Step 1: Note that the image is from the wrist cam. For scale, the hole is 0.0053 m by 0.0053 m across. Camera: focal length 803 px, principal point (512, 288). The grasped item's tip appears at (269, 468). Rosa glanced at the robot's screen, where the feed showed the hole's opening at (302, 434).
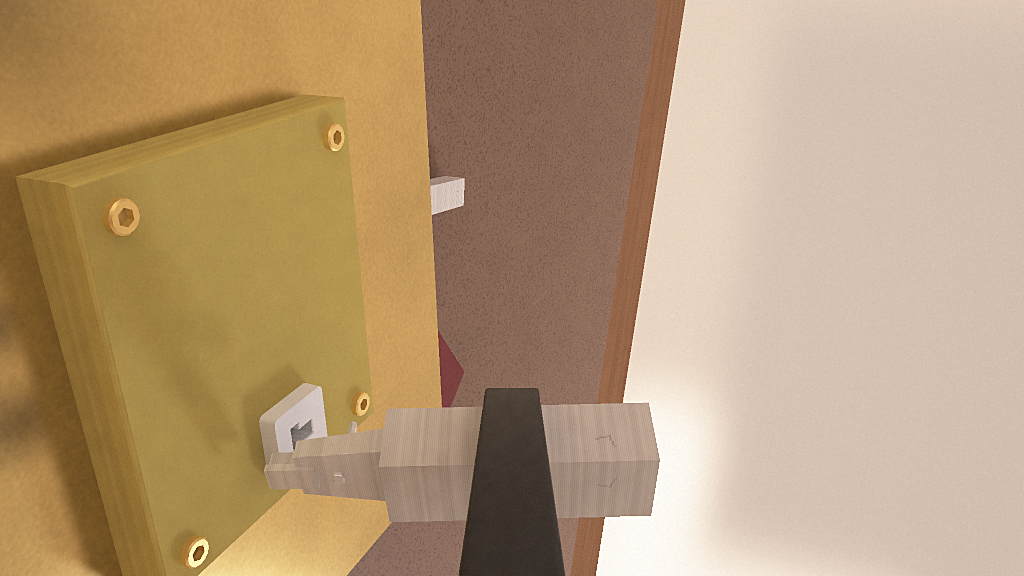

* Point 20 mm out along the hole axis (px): (406, 462)
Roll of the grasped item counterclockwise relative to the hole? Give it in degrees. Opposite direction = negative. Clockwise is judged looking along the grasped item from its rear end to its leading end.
16
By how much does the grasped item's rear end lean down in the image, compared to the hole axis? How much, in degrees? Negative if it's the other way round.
-16
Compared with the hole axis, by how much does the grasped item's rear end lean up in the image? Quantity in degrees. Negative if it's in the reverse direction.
16
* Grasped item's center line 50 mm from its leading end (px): (588, 460)
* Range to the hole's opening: 14.1 cm
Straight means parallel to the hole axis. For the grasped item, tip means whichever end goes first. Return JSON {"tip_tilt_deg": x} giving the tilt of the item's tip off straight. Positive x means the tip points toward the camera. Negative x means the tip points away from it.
{"tip_tilt_deg": 18}
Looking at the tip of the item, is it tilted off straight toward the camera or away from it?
Toward
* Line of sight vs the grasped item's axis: 73 degrees
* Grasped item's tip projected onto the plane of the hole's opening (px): (264, 466)
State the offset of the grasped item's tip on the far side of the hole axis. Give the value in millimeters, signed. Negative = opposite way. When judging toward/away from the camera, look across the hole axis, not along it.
-7.4
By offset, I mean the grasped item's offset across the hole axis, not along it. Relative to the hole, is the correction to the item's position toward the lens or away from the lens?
Away from the lens
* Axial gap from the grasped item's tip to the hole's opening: 1.1 mm
